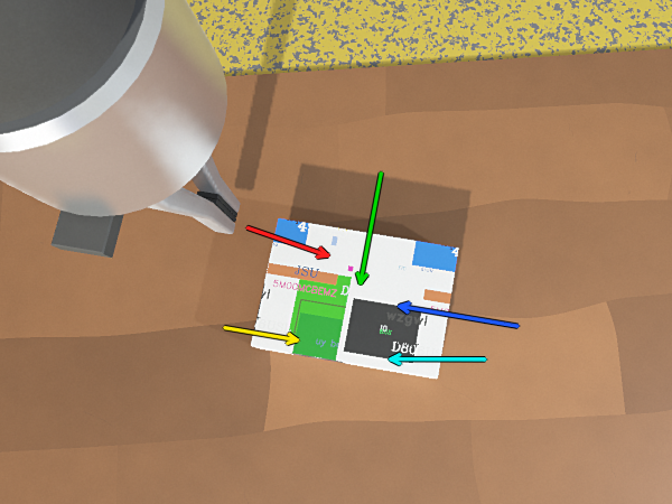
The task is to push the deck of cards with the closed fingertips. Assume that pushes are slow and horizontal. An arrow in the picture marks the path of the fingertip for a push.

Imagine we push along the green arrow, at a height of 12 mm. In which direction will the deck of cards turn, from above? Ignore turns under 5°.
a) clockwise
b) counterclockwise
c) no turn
c
